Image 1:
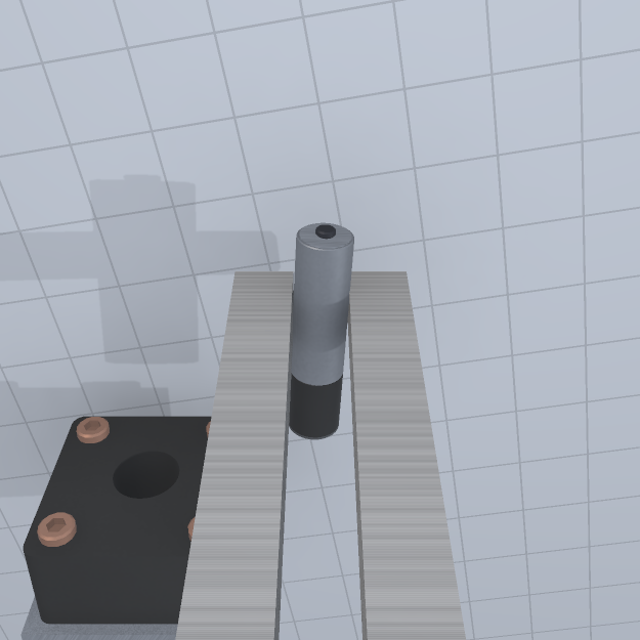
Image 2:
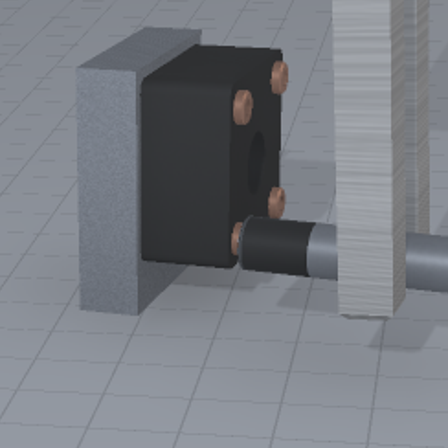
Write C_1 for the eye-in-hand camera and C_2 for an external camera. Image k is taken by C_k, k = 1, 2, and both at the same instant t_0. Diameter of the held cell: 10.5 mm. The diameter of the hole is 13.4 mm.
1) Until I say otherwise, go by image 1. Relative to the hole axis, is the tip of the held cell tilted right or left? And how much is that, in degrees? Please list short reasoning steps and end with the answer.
Tip at (313, 423)
30 mm back along its center line: (321, 300)
If it were straight, that would be at (312, 300)
The difference has a component of 8.5 px right
At about 5.28 px/mm, that's 8.5 / 5.28 = 1.6 mm
Its tail end leans asin(1.6 / 30) = 3° that way, so its tip points left
Answer: 3° left
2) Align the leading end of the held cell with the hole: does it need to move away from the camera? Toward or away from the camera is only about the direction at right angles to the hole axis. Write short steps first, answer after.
Image 1: tip at (313, 423), hole at (146, 473)
Image 2: tip at (245, 242), hole at (256, 163)
Let g be the gap along the axis, d the offset away from image 1's camera, and s the offset to the right in image 1
s ≈ 34.6 mm
In image 1 it looks 3.3 mm out along the axis: 0.73 g + 0.68 d - 0.09 s = 3.3
In image 2 it looks 15.3 mm across the axis (down is positive): 0.91 d + 0.4 s = 15.3
Solving: g = 7.3 mm, d = 1.6 mm
Answer: No
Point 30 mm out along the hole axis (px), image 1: (129, 354)
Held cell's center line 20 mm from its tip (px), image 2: (345, 253)
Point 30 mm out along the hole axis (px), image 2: (398, 173)
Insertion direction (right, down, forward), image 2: [-0.93, -0.12, 0.35]
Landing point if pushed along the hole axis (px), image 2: (207, 239)
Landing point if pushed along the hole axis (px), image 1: (313, 451)
